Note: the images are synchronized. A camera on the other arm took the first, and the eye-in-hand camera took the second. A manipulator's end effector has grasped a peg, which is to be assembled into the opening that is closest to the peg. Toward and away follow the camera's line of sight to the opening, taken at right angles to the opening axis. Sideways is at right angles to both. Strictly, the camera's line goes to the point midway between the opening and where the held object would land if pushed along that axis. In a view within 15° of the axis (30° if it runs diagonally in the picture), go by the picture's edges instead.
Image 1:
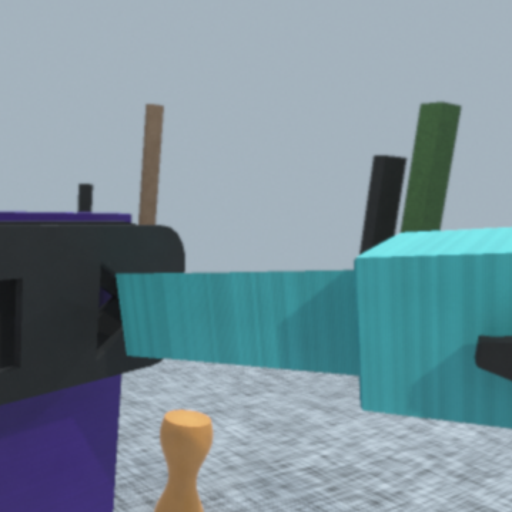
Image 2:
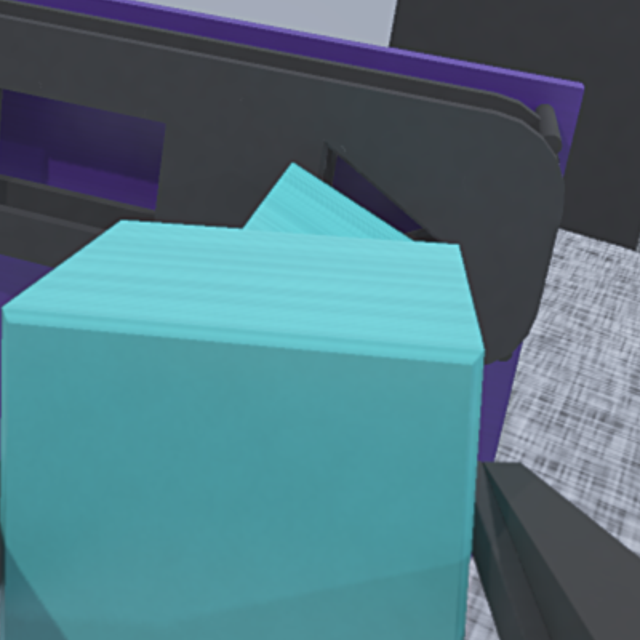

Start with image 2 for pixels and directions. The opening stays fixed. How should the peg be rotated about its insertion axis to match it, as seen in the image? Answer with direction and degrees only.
clockwise 8 degrees
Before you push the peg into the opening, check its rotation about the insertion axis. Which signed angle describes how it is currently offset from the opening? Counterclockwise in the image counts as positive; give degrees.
+8°
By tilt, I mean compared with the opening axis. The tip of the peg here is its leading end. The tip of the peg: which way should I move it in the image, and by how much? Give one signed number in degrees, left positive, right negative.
-2°
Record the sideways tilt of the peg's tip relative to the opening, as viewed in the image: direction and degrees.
Left, 2°
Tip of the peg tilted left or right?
Left
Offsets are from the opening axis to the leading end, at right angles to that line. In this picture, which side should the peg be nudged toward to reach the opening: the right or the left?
It should be nudged toward the right.
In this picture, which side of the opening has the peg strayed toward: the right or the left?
It has strayed toward the left.
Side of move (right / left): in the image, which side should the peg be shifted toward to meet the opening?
Right
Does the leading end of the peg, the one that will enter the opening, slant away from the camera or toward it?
away
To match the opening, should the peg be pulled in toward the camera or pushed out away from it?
Pushed out
